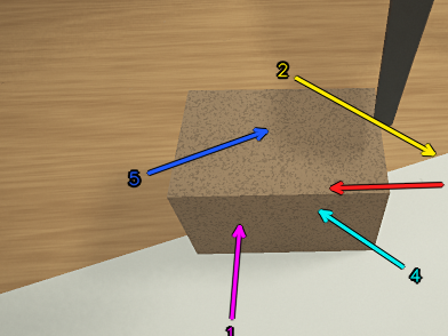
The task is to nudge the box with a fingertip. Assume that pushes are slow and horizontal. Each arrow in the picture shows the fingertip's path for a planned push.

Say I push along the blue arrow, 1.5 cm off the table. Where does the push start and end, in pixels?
From (149, 173) to (265, 131)

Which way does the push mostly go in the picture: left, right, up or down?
right

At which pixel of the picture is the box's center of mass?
(283, 173)

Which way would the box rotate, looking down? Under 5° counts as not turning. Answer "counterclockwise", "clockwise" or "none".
clockwise
